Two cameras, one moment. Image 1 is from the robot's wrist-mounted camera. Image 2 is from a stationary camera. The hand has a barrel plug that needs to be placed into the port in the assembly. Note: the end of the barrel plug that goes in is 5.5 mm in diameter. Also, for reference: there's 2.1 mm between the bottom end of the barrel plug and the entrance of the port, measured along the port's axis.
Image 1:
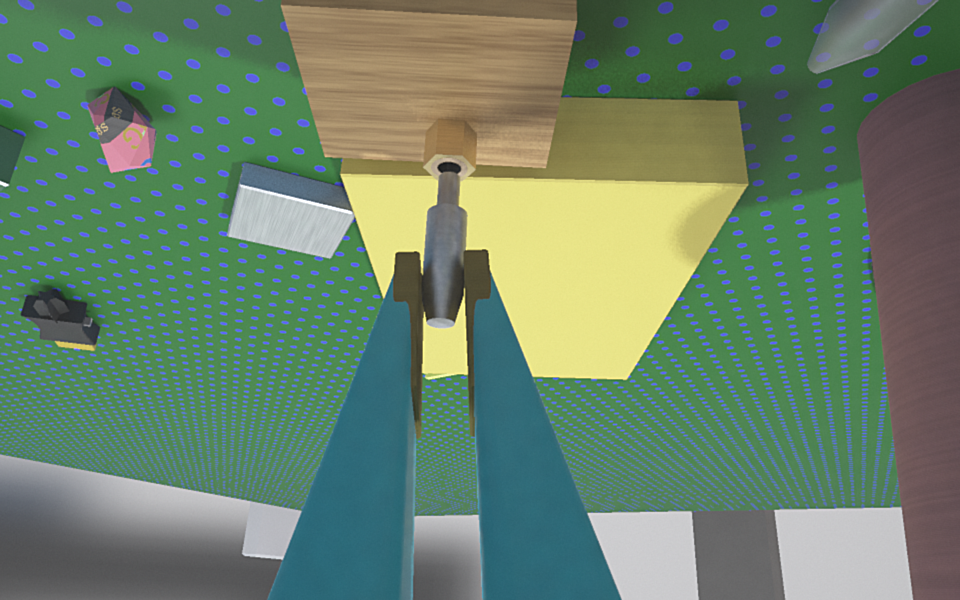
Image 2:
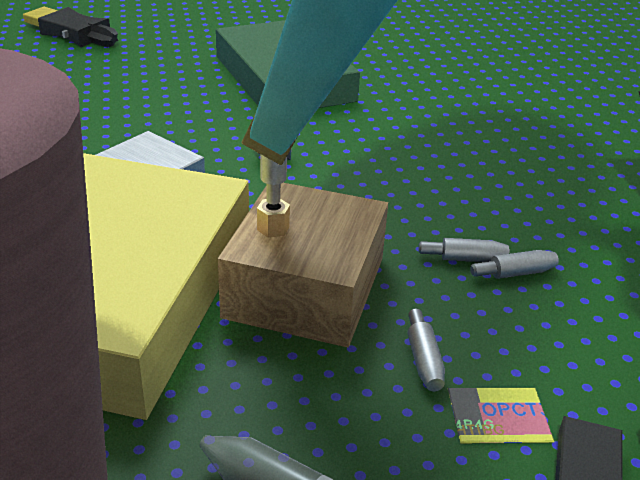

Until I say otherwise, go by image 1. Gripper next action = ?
It's lined up and straight, so push it straight in.

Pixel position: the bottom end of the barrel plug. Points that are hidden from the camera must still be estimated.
(449, 175)

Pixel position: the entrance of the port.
(449, 168)

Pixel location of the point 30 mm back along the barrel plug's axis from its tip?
(442, 285)

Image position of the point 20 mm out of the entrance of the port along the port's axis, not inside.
(444, 239)

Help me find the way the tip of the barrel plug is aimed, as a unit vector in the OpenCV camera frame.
[0.04, -0.92, 0.39]

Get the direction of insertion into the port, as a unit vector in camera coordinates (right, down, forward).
[0.04, -0.92, 0.39]

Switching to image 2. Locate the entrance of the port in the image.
(273, 206)

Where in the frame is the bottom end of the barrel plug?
(273, 202)

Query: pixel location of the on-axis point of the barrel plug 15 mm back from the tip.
(273, 168)

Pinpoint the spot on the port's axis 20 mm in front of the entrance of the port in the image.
(273, 161)

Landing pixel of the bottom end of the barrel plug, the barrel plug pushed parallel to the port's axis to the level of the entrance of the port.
(273, 206)

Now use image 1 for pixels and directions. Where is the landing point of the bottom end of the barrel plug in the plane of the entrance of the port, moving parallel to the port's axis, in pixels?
(450, 168)
